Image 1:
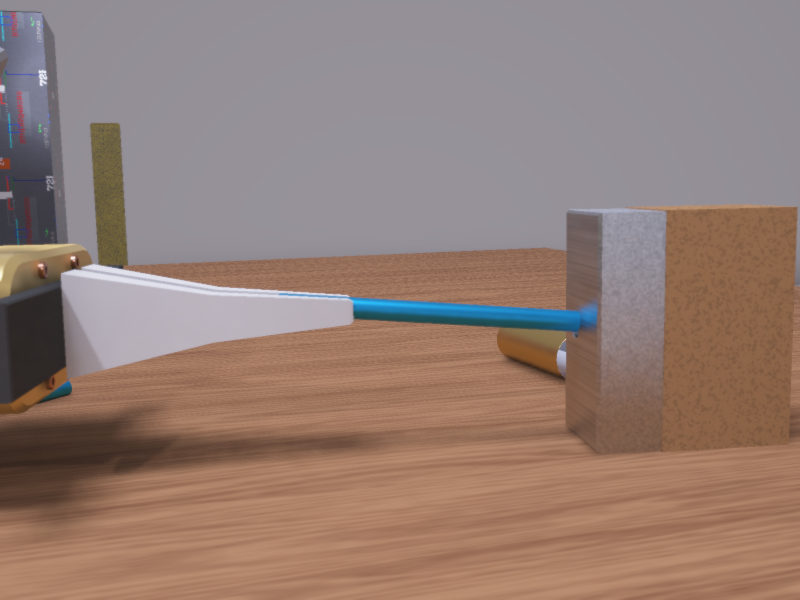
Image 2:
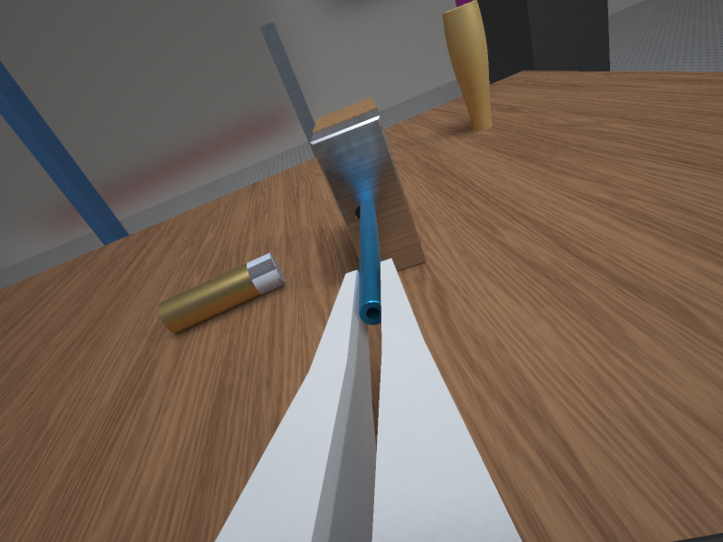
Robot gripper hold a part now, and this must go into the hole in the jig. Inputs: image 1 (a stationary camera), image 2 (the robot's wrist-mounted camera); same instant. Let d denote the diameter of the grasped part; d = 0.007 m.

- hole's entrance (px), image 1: [575, 326]
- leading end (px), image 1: [576, 321]
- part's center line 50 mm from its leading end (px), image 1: [427, 312]
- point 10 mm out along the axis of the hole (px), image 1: [546, 327]
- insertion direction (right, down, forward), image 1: [0.99, -0.04, 0.13]
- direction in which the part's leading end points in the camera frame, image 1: [0.99, 0.06, 0.15]
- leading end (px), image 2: [367, 207]
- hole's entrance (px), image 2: [363, 213]
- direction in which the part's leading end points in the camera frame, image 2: [-0.01, -0.42, 0.91]
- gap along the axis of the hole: 0 mm
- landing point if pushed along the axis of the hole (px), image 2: [367, 206]
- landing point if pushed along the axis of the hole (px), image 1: [578, 321]
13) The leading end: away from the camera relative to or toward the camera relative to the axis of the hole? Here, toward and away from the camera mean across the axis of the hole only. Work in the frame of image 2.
toward
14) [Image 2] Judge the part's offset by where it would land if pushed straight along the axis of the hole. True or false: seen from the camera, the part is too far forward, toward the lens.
True
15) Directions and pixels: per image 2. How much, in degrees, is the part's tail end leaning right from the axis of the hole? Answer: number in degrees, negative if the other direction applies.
-1
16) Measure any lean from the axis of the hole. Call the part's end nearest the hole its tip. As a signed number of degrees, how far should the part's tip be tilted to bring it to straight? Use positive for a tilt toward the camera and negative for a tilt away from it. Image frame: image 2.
+5°
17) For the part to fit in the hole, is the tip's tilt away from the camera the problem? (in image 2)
Yes
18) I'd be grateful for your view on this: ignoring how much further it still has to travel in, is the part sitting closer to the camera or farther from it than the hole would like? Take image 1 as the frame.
closer
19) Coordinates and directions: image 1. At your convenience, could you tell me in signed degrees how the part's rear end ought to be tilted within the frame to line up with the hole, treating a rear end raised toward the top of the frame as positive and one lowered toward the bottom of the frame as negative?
-5°
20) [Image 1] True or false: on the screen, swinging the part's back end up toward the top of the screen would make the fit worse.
True
